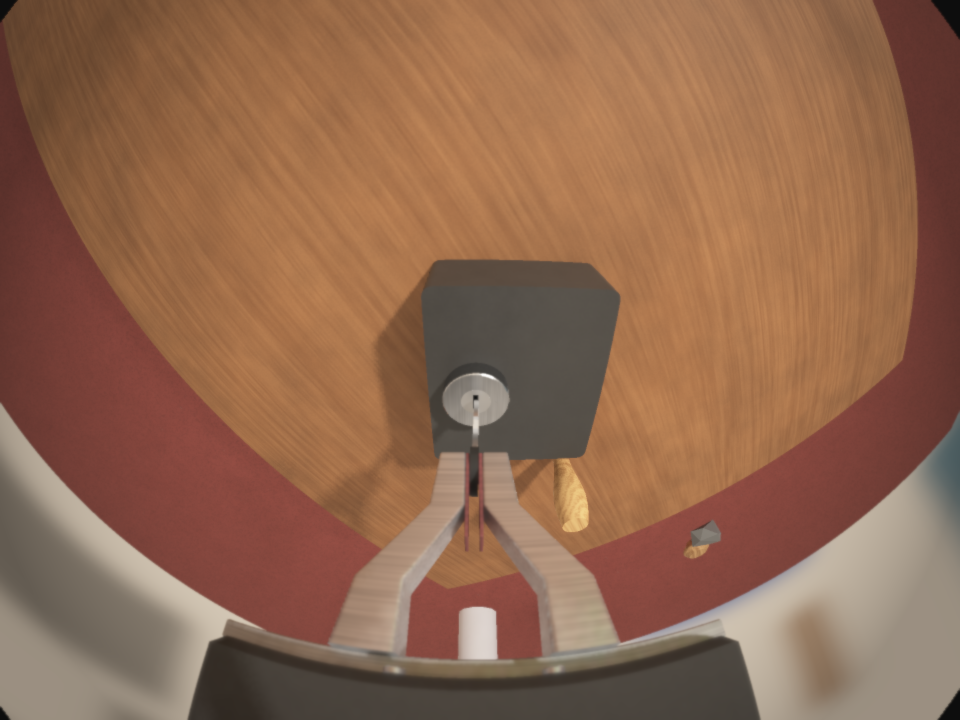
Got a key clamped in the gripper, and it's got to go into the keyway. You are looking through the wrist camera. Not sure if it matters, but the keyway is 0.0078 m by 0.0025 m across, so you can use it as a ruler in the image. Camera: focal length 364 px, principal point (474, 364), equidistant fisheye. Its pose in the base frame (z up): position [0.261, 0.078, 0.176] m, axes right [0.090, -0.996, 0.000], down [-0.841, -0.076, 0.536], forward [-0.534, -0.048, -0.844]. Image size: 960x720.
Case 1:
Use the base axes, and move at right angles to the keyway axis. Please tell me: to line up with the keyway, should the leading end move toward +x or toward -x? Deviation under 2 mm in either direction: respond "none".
none
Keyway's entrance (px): (475, 401)
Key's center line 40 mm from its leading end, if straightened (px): (477, 470)
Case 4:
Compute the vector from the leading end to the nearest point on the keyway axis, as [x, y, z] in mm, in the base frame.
[-0.9, 0.3, 0.0]
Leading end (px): (476, 402)
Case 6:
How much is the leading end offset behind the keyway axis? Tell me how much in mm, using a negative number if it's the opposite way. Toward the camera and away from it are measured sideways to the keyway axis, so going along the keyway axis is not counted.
-1
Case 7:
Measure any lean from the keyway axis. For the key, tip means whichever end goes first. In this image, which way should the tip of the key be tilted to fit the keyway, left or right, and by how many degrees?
Left, 1.5 degrees
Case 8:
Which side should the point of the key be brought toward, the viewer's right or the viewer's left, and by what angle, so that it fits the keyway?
The viewer's left, 1.5°
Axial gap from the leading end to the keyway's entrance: 1 mm
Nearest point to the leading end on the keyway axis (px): (475, 403)
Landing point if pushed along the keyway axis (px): (476, 400)
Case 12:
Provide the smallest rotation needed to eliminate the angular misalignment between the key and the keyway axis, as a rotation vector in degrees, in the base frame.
[2, 0, 0]
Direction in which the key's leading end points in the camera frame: [0.03, -0.53, 0.85]
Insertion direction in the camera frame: [0.00, -0.54, 0.84]
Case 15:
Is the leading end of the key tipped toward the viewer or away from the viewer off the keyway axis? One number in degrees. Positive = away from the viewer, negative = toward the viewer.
0.6
